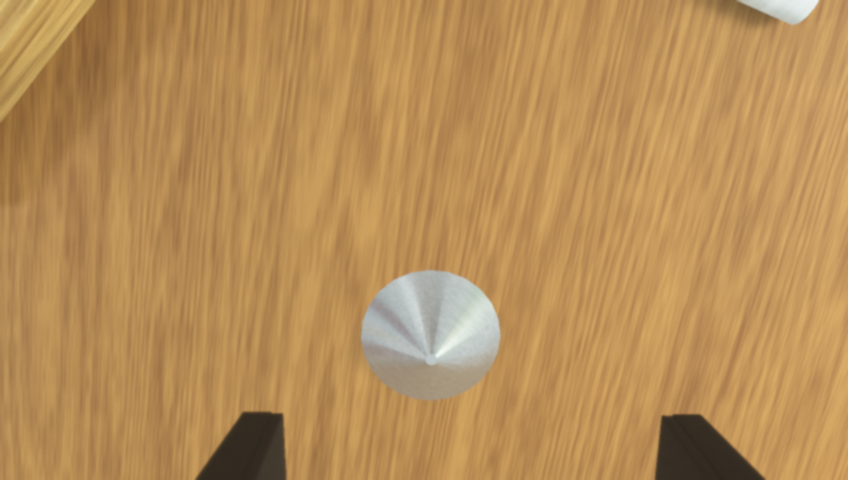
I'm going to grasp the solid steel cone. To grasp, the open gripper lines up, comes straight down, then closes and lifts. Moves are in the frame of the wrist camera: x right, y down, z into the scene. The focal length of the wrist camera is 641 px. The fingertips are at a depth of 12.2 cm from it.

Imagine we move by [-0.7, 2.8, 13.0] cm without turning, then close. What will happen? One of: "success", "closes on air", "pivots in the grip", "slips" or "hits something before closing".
closes on air

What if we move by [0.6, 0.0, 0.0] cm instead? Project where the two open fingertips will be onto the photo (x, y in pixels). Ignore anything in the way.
[316, 466] and [683, 468]

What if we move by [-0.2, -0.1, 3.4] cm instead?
[306, 412] and [594, 414]

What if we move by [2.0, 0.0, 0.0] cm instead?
[393, 466] and [760, 468]

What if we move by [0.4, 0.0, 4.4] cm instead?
[336, 406] and [607, 408]

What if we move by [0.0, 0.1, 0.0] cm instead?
[286, 470] and [654, 472]
